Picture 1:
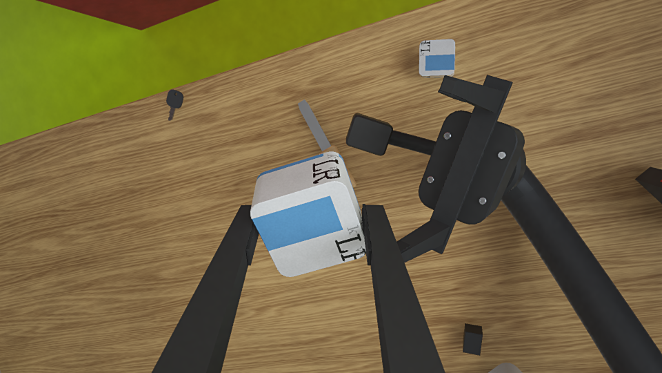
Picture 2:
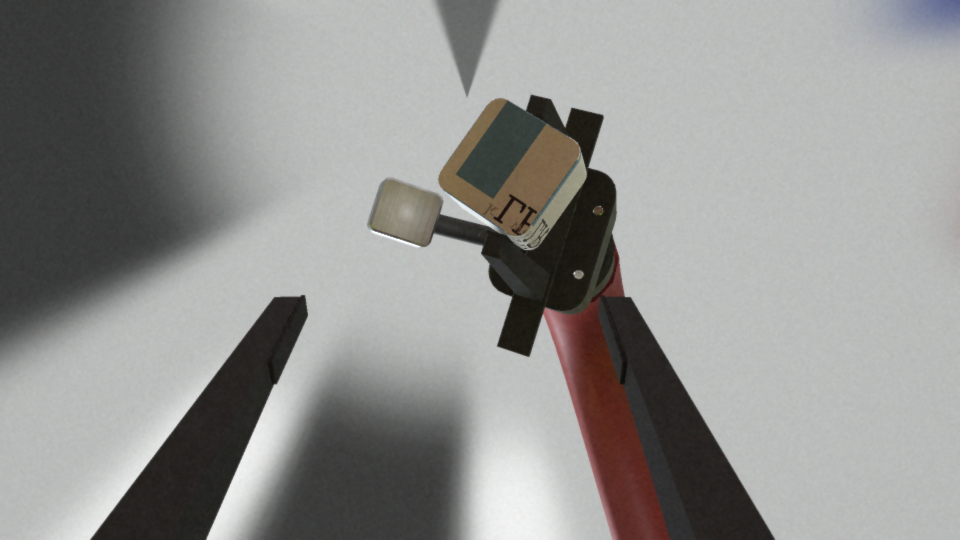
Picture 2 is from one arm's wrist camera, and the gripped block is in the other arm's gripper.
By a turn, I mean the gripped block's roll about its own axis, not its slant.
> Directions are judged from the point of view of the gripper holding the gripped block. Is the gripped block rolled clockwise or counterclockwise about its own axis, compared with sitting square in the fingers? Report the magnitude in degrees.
18° counterclockwise
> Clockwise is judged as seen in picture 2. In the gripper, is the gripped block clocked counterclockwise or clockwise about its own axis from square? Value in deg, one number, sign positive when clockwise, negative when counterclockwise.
18
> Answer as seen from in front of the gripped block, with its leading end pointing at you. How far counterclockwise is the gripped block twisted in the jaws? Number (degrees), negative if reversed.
-18
